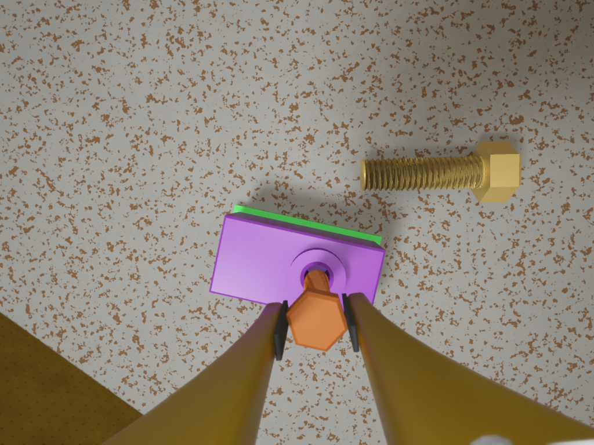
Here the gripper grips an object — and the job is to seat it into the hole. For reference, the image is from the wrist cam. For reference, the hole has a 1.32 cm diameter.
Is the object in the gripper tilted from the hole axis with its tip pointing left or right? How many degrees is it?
0 deg

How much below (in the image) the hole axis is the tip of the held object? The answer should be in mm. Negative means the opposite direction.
0.0

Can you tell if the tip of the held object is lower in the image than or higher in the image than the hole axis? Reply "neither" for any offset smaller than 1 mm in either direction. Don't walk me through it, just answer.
neither

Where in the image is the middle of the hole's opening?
(316, 278)

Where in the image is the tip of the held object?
(316, 281)

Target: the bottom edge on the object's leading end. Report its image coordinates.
(316, 292)

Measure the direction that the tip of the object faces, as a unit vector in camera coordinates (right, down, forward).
[0.04, -0.06, 1.00]

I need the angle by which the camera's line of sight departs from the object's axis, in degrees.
11 deg

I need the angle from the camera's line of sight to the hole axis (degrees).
11 deg

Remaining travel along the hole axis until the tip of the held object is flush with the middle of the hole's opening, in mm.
Can't tell exactly from nearly end-on: roughly 0 to 10 mm. A side view would help.

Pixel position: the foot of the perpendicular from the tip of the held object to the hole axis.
(316, 281)

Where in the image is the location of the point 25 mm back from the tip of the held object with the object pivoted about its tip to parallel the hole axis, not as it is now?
(316, 292)

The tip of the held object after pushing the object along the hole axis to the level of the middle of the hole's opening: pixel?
(316, 278)
